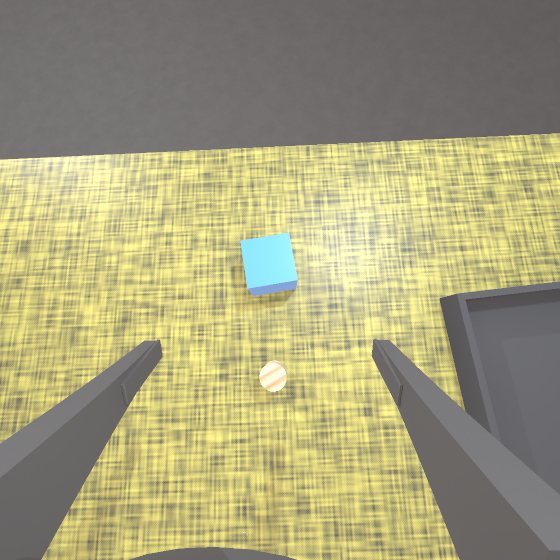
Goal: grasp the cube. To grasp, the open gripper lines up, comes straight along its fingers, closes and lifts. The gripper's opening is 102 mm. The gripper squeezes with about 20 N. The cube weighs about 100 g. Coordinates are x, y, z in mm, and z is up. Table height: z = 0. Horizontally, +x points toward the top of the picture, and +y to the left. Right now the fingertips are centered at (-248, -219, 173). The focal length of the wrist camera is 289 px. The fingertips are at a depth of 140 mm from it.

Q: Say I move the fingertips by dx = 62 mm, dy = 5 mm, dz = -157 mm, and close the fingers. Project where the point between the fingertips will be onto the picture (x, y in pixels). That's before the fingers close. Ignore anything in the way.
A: (272, 284)

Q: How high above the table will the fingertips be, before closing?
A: 16 mm

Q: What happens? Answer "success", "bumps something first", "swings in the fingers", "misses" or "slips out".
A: success
